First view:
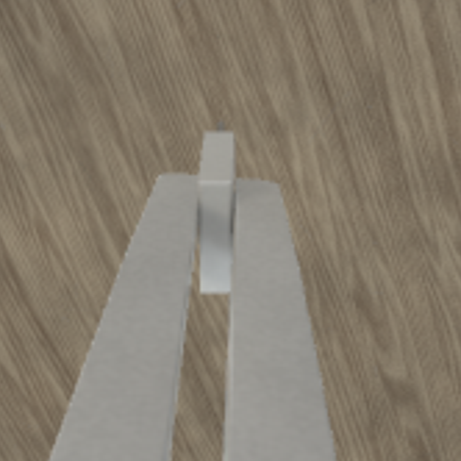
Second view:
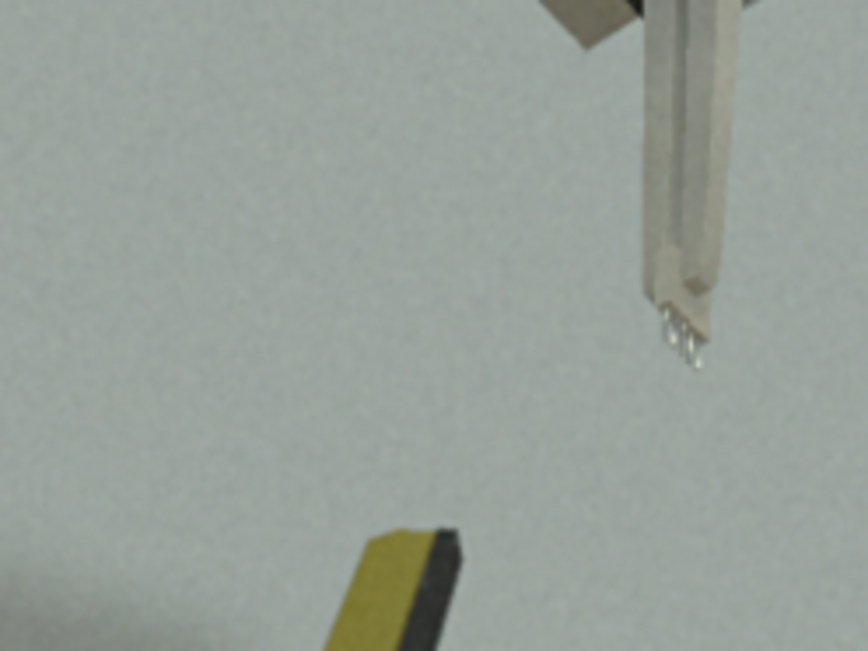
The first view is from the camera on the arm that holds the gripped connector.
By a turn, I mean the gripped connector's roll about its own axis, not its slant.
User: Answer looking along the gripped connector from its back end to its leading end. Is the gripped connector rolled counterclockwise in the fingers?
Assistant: yes

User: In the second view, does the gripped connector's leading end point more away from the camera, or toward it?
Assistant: toward

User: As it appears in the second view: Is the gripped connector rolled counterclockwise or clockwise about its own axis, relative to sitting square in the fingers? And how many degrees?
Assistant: clockwise, 5°
